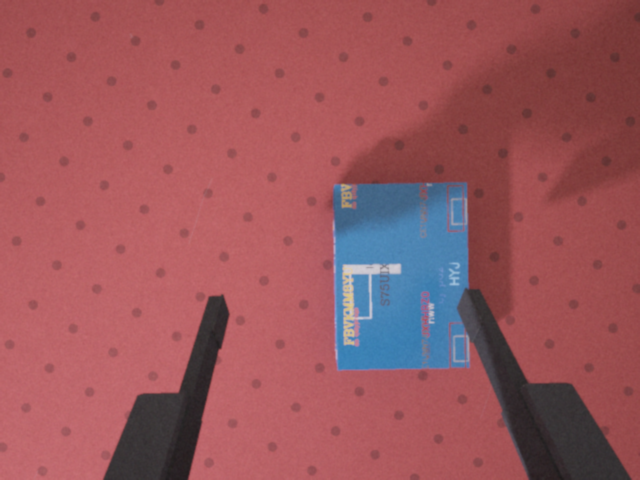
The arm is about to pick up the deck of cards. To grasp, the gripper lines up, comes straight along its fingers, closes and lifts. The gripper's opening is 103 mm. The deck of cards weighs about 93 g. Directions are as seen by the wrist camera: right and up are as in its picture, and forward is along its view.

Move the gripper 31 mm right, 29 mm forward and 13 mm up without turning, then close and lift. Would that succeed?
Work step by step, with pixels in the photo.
Open fingertips: (300, 267) and (494, 262)
Their height above the table: 10 mm
Way in: clear.
The fingers overlap it by 17 mm from their tips.
Width at the pads: 66 mm
Once gripped, the pads press on it head-on.
Weight: about 93 g
Center of mass: (397, 274)
The pads can hold that.
Answer: Yes.
